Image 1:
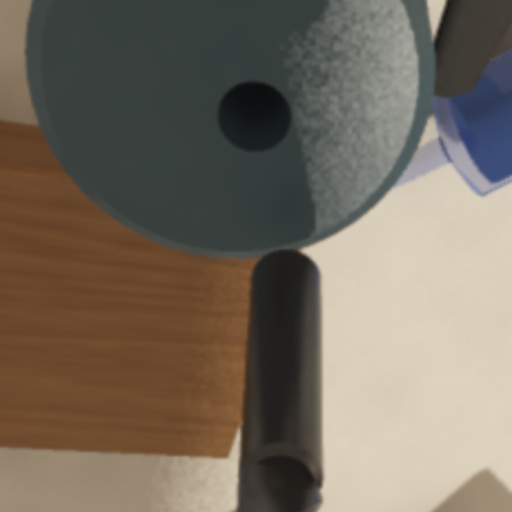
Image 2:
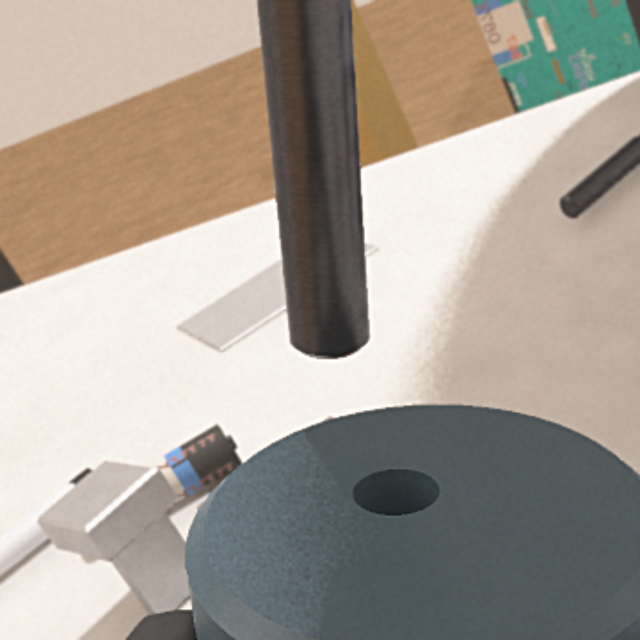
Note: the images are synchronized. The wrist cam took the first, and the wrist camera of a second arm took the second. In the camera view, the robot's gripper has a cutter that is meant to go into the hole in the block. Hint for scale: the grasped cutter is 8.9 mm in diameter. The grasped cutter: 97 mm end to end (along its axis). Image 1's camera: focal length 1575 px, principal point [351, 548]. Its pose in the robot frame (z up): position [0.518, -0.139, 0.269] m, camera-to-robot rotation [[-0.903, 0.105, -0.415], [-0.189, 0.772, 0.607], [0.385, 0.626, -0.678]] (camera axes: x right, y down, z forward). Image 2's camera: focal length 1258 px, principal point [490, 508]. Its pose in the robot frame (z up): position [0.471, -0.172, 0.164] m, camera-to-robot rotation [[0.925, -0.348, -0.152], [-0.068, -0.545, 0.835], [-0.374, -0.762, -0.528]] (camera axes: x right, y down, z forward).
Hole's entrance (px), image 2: [396, 491]
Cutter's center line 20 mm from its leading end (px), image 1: [284, 362]
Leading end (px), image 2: [330, 345]
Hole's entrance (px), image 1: [254, 117]
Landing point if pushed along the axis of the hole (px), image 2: [336, 418]
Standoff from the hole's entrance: 9.3 mm
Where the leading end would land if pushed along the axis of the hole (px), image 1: [287, 242]
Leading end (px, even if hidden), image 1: [286, 277]
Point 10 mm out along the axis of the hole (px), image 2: [392, 407]
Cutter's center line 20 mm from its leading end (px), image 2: [316, 166]

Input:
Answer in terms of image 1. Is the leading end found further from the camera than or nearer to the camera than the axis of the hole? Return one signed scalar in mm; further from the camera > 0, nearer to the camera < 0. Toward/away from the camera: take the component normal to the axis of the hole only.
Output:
+16.7
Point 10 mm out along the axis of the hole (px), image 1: [251, 151]
